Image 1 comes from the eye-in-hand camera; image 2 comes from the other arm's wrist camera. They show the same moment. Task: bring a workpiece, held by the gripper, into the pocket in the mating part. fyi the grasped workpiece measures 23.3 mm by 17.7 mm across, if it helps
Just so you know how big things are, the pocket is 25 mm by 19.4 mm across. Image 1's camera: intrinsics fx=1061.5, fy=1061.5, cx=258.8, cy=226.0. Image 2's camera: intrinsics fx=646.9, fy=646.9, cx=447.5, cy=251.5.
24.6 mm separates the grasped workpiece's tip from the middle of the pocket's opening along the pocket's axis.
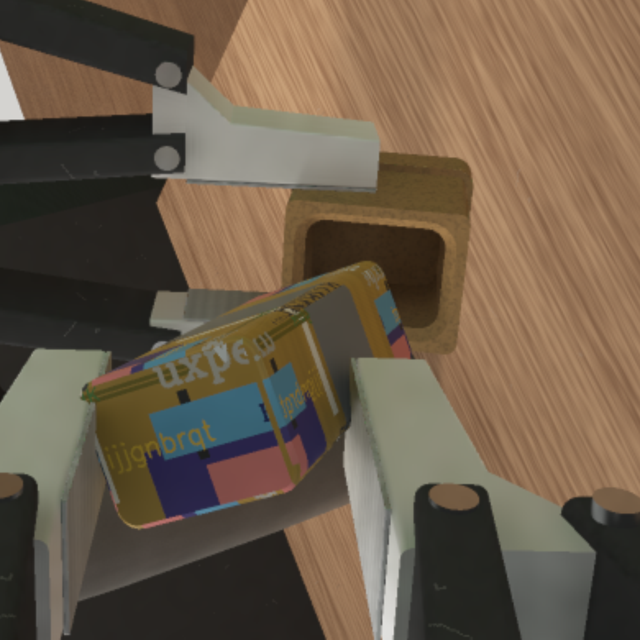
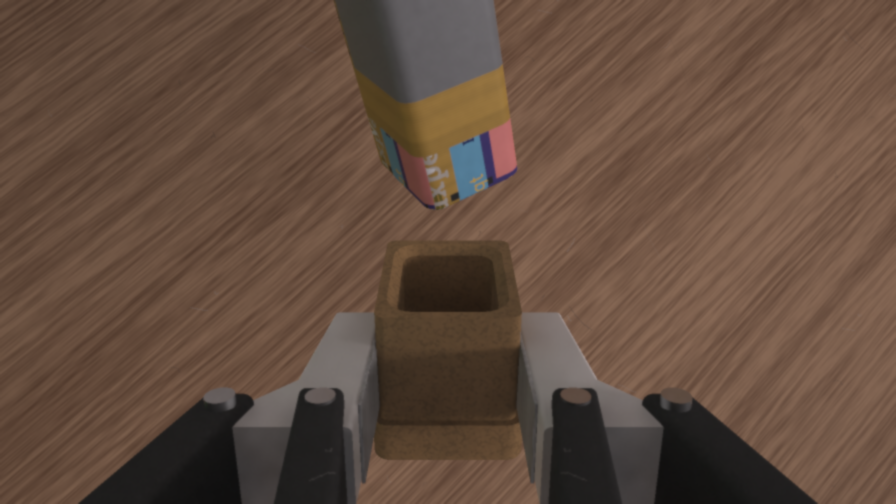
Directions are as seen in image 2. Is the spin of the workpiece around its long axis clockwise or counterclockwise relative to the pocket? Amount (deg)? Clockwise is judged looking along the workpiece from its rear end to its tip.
Counterclockwise, 27 deg
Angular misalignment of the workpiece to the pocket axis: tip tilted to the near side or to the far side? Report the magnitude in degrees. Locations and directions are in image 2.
Far side, 13 deg
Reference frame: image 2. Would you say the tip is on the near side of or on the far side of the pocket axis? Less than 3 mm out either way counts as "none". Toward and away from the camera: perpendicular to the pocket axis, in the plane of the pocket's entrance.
Near side
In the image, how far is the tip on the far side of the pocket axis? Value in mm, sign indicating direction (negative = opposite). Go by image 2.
-6
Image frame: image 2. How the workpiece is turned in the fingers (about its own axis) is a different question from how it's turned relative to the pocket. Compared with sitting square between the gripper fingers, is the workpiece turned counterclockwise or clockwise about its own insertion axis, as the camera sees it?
Counterclockwise
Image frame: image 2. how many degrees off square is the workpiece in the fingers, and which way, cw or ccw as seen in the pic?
23° ccw
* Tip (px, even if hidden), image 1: (330, 330)
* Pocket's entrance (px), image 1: (371, 278)
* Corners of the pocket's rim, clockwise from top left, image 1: (305, 221), (447, 234), (436, 334), (299, 320)
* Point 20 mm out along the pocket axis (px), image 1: (366, 323)
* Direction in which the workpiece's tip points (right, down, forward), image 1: [0.35, -0.11, 0.93]
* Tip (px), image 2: (446, 166)
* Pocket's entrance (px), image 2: (447, 274)
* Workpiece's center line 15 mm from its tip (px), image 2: (429, 88)
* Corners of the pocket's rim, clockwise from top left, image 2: (403, 247), (492, 247), (500, 306), (395, 306)
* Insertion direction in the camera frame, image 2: [0.00, 0.90, 0.44]
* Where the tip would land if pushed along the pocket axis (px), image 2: (446, 288)
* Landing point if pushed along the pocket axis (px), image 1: (341, 274)
